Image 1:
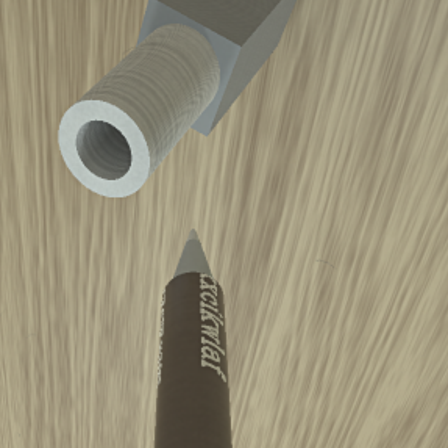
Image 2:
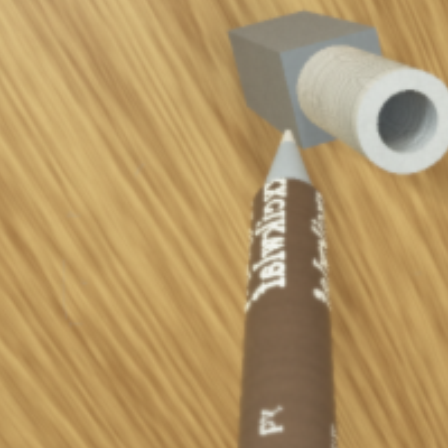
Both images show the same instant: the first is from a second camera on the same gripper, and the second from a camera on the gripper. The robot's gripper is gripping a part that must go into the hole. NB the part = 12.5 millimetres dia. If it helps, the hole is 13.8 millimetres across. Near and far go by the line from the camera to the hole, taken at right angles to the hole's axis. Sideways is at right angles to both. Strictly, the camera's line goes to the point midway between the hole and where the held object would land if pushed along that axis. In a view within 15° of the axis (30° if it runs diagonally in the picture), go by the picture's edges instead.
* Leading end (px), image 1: (193, 231)
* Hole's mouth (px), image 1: (103, 150)
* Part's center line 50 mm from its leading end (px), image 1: (193, 361)
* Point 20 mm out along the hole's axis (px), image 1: (62, 194)
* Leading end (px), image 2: (288, 132)
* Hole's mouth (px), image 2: (407, 122)
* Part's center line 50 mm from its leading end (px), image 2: (287, 281)
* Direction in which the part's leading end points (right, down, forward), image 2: [0.00, -0.68, 0.74]
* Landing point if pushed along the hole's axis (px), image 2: (284, 129)
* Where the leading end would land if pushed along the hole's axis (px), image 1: (197, 225)

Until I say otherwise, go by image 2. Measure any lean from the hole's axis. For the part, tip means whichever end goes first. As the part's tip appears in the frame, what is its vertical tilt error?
Tip tilted up

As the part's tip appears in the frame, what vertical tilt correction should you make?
Tip tilted down

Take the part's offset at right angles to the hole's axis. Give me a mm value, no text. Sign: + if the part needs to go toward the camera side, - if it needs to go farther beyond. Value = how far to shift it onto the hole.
-22.1

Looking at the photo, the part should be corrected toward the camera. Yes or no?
No

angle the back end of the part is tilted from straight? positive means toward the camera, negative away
+4°

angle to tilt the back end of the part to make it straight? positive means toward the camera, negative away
-4°
